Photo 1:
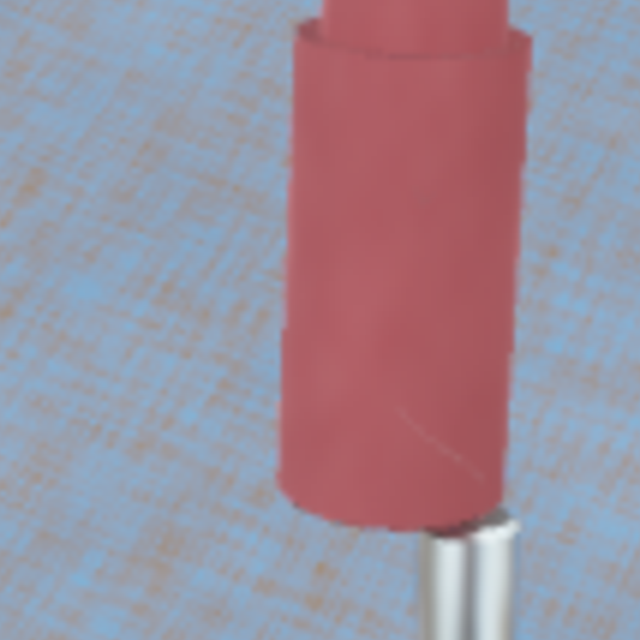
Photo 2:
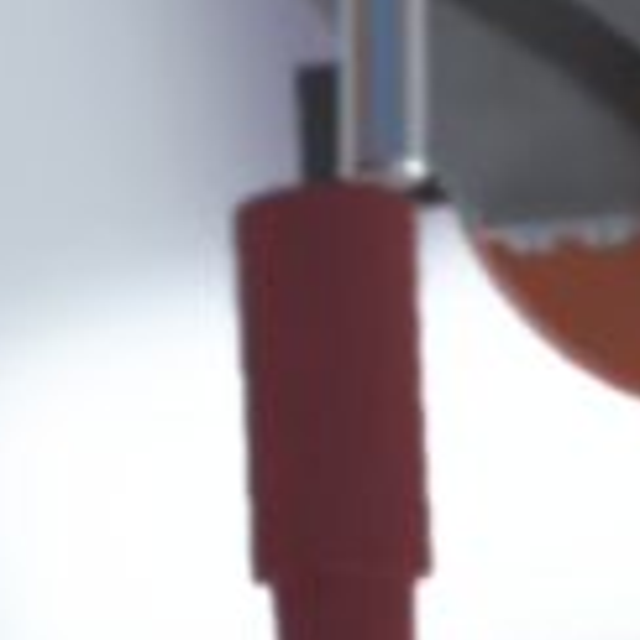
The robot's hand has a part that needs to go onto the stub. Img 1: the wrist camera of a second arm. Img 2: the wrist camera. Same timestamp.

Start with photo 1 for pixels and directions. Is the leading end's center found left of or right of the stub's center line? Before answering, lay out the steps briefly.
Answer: Leading end at (390, 489), stub at (468, 515)
Gap along the axis ≈ 1.3 mm
Pushed straight on, it lands at (389, 514)
Its miss has a component of 78.6 px left
Scale that way ≈ 19.79 px/mm
Offset = 78.6 / 19.79 = 4.0 mm
So: Left
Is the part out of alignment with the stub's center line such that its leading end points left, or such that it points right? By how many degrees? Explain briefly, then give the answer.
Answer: Leading end at (390, 489)
20 mm back along its center line: (410, 104)
If it were straight, that would be at (392, 102)
The difference has a component of 18.2 px right
At about 20.53 px/mm, that's 18.2 / 20.53 = 0.9 mm
Its back end leans asin(0.9 / 20) = 3° that way, so its leading end points left
So: Left, 3 deg
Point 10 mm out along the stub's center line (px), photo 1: (470, 326)
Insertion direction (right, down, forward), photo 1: [0.00, 0.97, 0.23]
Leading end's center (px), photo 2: (323, 205)
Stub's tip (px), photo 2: (385, 178)
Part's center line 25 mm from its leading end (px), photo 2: (343, 606)
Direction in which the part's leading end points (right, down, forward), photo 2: [-0.04, -0.98, 0.17]
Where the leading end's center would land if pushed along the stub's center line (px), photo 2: (323, 184)
